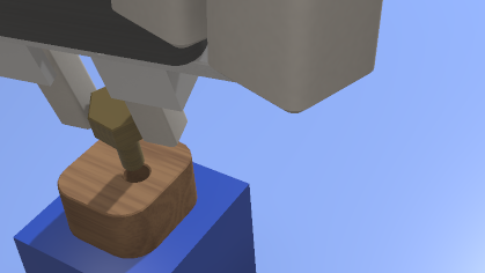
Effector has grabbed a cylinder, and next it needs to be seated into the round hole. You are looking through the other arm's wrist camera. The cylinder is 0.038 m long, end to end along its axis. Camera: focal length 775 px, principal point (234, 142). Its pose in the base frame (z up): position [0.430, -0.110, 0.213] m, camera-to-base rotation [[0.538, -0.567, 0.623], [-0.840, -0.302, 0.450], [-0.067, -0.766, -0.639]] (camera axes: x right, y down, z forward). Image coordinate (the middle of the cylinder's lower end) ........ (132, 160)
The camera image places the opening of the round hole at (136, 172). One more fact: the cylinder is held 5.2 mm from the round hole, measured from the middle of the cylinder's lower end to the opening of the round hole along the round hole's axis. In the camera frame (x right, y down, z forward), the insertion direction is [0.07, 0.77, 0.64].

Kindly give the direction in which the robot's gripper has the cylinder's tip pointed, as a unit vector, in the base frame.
[0.29, 0.23, -0.93]
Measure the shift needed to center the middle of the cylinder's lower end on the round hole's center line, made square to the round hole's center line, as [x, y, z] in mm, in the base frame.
[-0.2, -0.7, 0.0]
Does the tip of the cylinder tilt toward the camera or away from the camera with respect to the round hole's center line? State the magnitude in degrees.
away, 22°
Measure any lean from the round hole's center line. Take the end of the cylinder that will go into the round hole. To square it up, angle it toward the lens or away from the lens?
Toward the lens
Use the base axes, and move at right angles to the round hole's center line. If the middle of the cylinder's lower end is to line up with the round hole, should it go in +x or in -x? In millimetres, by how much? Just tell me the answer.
0 mm
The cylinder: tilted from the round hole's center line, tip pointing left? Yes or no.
no
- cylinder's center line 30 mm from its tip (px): (119, 117)
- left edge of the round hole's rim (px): (123, 175)
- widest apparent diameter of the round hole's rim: 27 px
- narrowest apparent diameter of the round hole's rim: 18 px
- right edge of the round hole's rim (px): (149, 169)
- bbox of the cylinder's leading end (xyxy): [121, 150, 144, 171]
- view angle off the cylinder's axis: 28°
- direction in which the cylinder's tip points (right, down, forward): [0.03, 0.48, 0.88]
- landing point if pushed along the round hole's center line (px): (135, 171)
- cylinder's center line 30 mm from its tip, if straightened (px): (118, 91)
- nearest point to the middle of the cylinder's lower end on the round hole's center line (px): (134, 161)
